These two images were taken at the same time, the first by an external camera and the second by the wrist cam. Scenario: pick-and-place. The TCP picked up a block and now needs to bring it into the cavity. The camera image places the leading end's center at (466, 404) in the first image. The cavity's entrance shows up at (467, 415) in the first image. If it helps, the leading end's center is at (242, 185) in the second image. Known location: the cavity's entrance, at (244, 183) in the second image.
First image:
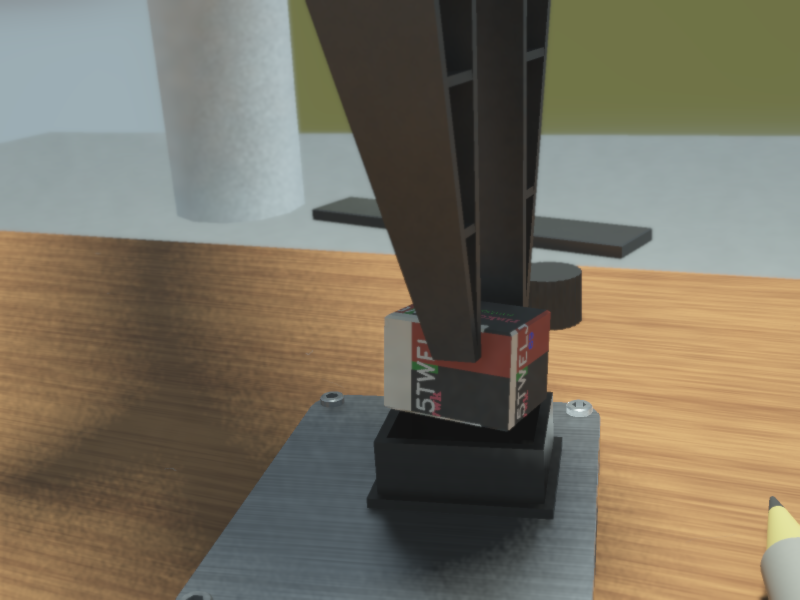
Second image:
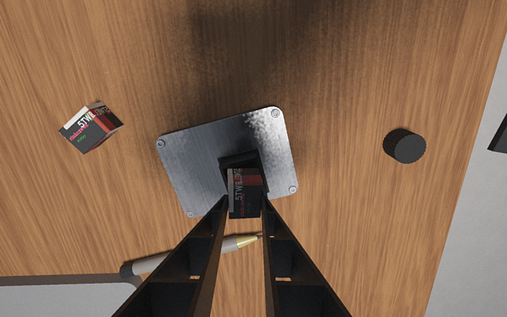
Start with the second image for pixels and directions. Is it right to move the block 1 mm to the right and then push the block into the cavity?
Not yet. Tilt the block's rear end 6 deg to the left, pivoting on its leading end. Turn it 16 deg anticlockwise, as seen from its rear end. Then make that move, and push it straight in.
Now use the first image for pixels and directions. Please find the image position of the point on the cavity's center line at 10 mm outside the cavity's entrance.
(465, 374)
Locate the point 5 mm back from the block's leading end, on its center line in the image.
(466, 383)
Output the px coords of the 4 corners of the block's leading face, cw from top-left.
(387, 407), (431, 380), (543, 400), (506, 431)
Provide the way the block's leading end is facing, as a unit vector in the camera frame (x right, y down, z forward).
[-0.01, 0.97, 0.24]
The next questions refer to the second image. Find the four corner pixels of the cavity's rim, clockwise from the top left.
(222, 168), (254, 161), (264, 196), (234, 204)
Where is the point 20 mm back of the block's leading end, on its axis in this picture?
(245, 200)
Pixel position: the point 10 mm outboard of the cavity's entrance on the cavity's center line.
(243, 189)
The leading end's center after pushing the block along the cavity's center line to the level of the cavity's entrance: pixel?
(242, 183)
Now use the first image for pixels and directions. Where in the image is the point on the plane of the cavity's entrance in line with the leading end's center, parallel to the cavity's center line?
(466, 417)
